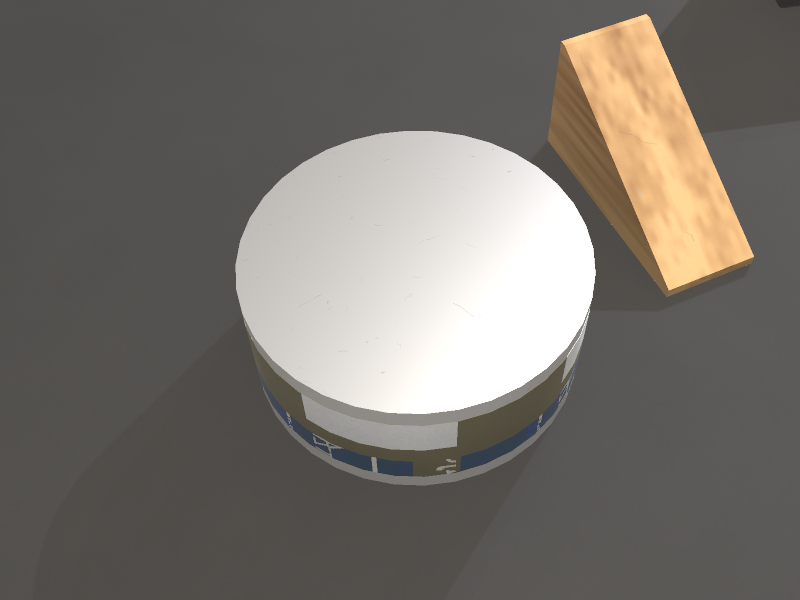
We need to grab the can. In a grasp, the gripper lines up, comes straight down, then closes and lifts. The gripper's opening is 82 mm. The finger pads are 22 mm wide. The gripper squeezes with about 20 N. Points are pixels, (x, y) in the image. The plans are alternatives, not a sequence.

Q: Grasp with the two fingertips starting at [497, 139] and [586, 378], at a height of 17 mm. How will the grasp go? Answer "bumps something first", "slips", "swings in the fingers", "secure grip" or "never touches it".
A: bumps something first

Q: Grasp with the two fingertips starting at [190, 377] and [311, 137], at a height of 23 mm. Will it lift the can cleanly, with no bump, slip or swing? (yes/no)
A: no

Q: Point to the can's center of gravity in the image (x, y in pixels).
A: [415, 300]
